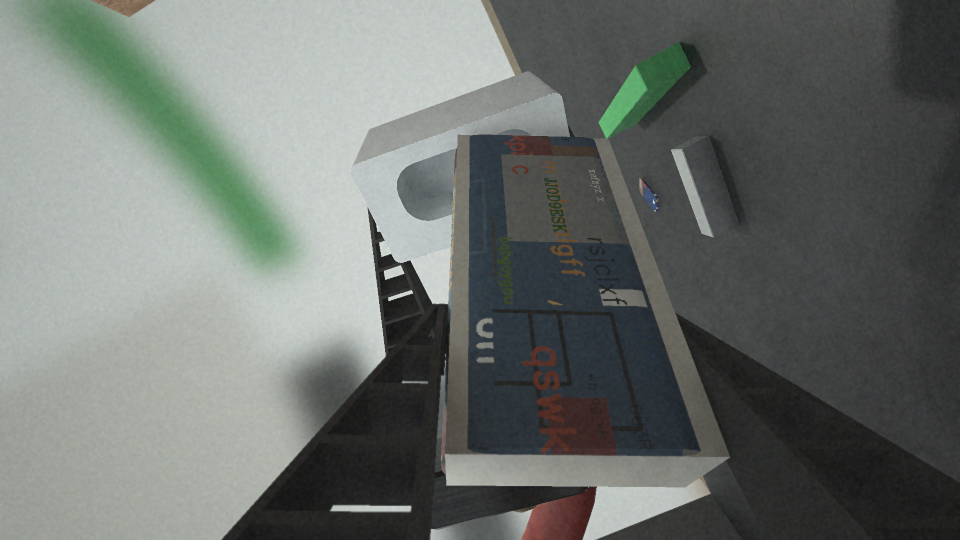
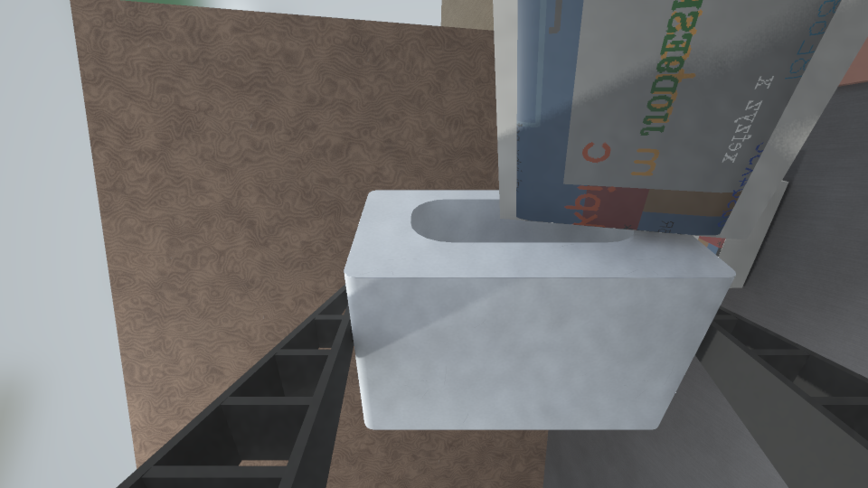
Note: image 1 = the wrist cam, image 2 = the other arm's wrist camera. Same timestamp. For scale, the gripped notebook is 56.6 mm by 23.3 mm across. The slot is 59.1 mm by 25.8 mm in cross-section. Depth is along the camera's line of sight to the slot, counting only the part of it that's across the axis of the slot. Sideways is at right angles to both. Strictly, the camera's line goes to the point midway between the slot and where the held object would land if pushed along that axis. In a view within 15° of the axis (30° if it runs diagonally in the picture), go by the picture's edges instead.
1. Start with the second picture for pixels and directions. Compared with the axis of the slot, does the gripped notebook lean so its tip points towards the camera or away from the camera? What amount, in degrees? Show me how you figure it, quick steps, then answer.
If it were straight, the gripped notebook would be seen about 68° from end-on
It's seen about 52° from end-on
Its tail end leans 68 - 52 = 16° towards the camera, so its tip points away from the camera
Answer: away, 16°
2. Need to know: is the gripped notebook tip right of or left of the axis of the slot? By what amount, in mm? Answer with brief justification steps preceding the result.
Tip at (609, 201), slot at (518, 218)
Gap along the axis ≈ 5.1 mm
Pushed straight in, it lands at (604, 218)
Its miss has a component of 84.3 px right
Scale that way ≈ 3.84 px/mm
Offset = 84.3 / 3.84 = 22.0 mm
Answer: right, 22.0 mm
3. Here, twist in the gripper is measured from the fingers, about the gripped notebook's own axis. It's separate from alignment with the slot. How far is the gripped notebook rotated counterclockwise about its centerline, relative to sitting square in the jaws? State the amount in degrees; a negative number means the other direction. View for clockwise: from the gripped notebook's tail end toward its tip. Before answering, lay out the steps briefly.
Across its tip, its midline runs from (505, 194) to (734, 209)
Square in the fingers, that would run from (505, 194) to (734, 209)
So it's rolled about 0°
Answer: 0
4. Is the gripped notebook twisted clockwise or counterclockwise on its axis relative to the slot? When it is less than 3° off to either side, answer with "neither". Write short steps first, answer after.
Across its tip, its midline runs from (505, 194) to (734, 209)
Matched to the slot, that would run from (504, 215) to (720, 186)
So it's rolled about 19° clockwise
Answer: clockwise
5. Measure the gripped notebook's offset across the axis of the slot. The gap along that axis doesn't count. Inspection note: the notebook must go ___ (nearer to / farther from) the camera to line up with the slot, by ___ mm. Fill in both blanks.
Nearer to, 8.9 mm
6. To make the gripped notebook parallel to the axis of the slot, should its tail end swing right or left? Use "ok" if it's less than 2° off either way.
right
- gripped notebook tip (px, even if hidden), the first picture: (528, 161)
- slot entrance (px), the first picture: (469, 177)
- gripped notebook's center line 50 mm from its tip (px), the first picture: (542, 255)
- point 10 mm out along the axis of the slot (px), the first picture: (471, 186)
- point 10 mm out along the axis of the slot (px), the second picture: (523, 184)
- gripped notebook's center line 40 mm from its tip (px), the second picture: (645, 40)
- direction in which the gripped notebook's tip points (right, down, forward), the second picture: [0.16, 0.69, 0.70]
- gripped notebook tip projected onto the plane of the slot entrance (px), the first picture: (525, 157)
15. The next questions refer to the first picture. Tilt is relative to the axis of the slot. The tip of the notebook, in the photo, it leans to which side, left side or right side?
right
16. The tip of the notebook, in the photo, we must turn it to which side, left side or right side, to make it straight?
left
